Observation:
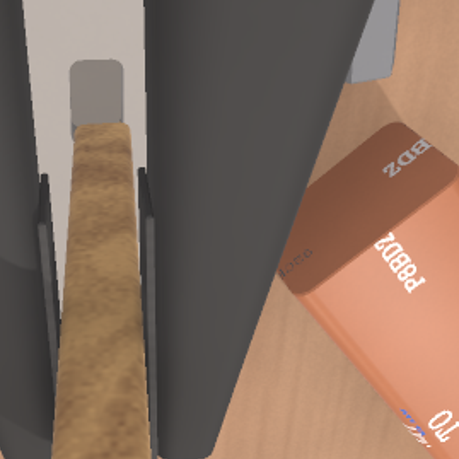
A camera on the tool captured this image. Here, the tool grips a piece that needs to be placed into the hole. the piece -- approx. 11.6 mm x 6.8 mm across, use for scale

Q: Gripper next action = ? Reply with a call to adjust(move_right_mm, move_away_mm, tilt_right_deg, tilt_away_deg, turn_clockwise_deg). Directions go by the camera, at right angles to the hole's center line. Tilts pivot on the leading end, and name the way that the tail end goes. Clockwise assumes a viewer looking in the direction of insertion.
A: adjust(-0.3, 0.0, 2, 0, 2)
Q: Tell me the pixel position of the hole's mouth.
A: (96,103)
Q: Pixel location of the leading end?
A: (104,166)
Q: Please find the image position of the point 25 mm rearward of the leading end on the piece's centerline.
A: (104,265)
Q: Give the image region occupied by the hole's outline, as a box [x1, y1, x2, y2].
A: [68, 58, 123, 146]
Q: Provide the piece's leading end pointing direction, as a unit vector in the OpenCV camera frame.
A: [0.03, -0.59, 0.81]
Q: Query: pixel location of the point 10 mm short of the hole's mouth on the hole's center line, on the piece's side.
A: (98,129)
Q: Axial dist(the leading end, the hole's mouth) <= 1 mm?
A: no
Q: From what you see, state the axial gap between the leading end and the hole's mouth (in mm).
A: 22.4
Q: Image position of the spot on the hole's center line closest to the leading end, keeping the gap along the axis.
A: (101,166)
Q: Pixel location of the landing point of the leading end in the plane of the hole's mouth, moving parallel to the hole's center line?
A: (99,103)
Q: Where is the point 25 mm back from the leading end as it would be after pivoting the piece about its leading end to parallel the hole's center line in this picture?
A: (112,265)
